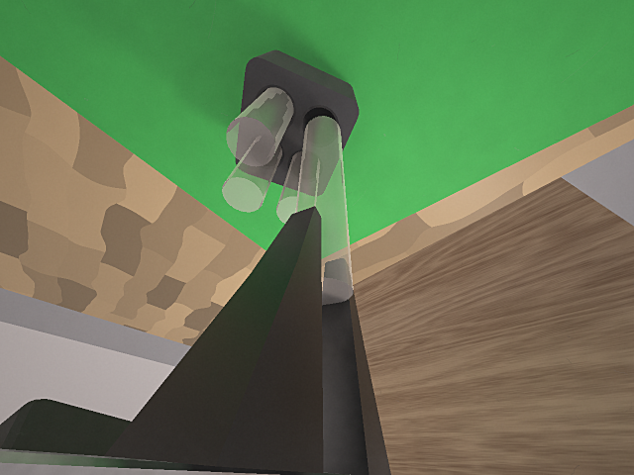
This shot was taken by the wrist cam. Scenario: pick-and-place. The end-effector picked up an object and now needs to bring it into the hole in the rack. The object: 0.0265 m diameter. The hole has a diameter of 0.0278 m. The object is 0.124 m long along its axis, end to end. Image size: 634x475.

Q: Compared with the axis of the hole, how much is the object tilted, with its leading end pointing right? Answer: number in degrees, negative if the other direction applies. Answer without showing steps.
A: -3

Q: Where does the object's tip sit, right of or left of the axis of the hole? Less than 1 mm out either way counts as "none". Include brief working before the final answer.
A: Leading end at [322, 133], hole at [319, 127]
Gap along the axis ≈ 17.4 mm
Pushed straight in, it lands at [323, 126]
Its miss has a component of 4.1 px right
Scale that way ≈ 1.25 px/mm
Offset = 4.1 / 1.25 = 3.3 mm
Answer: right

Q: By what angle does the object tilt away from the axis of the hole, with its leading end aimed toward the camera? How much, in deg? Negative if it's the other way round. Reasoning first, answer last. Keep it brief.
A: If it were straight, the object would be seen about 19° from end-on
It's seen about 28° from end-on
Its back end leans 28 - 19 = 9° away from the camera, so its leading end points toward the camera
Answer: +9
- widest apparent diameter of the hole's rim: 37 px
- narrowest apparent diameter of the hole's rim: 35 px
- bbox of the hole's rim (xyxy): [301, 108, 336, 145]
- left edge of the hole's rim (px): [301, 124]
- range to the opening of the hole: 19.8 cm
